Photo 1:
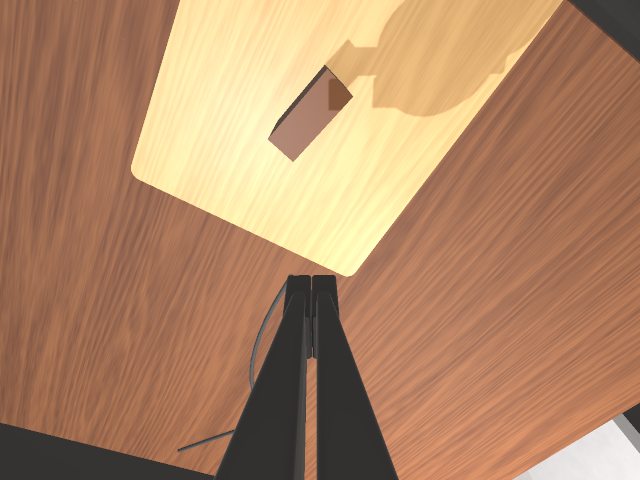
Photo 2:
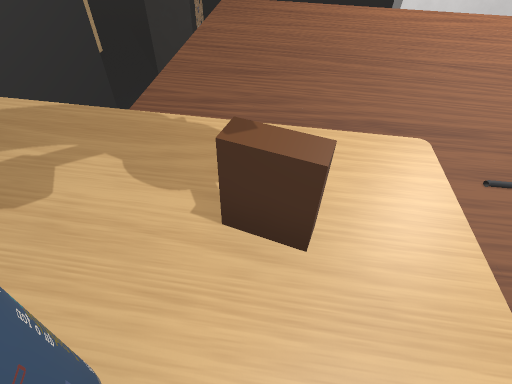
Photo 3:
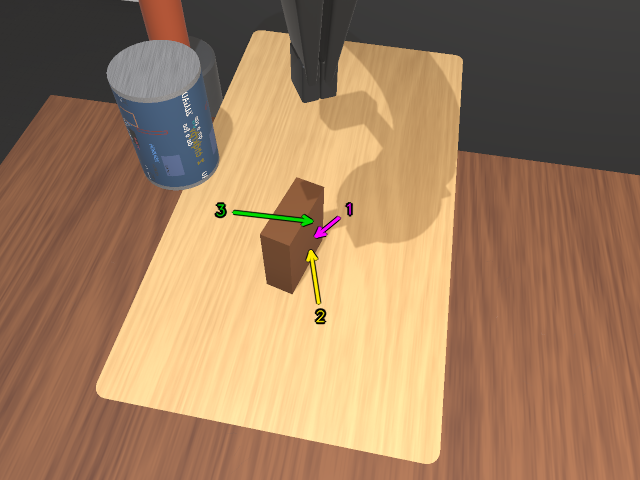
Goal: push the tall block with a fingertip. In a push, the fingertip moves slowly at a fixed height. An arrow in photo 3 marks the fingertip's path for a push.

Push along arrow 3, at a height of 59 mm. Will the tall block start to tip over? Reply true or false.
true
